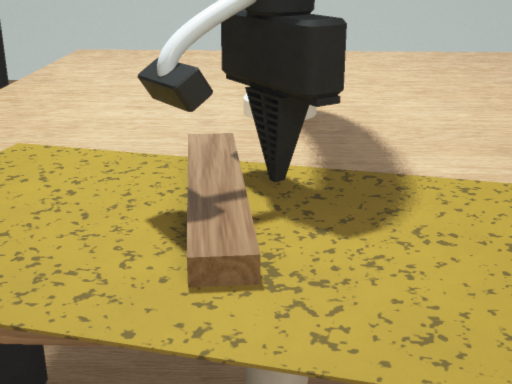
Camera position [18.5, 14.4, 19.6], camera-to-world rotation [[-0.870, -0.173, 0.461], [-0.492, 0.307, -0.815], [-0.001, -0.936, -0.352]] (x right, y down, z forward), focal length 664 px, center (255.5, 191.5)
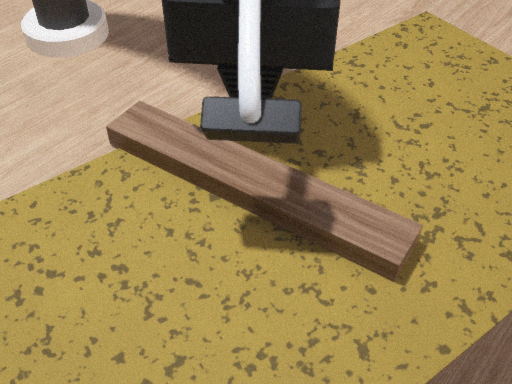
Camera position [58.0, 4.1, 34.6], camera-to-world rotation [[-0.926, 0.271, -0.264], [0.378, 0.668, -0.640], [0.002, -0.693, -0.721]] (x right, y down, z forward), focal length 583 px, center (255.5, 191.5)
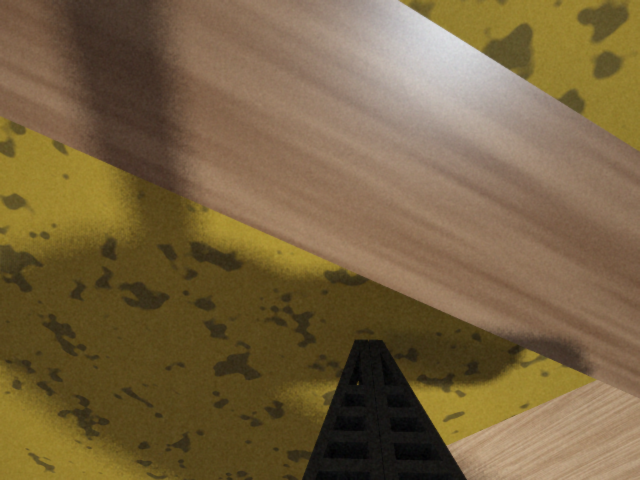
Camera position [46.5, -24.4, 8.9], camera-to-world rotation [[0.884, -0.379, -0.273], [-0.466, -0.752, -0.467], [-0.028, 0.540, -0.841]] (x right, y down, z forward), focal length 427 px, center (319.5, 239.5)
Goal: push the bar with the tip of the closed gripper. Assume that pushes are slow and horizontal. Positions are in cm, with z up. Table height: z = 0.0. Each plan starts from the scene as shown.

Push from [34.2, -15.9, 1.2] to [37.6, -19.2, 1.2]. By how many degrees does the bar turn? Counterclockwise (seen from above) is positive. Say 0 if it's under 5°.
0

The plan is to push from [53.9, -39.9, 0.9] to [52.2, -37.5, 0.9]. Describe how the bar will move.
It slides along with almost no turn.

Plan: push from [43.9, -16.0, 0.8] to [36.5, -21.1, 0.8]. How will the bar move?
It slides, and turns counterclockwise by about 25° (seen from above).

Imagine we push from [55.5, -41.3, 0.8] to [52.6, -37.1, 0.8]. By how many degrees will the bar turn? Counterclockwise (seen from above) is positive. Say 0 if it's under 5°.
0

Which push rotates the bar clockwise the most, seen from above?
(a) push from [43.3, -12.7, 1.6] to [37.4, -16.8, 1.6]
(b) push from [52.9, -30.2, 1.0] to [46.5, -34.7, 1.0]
(b)
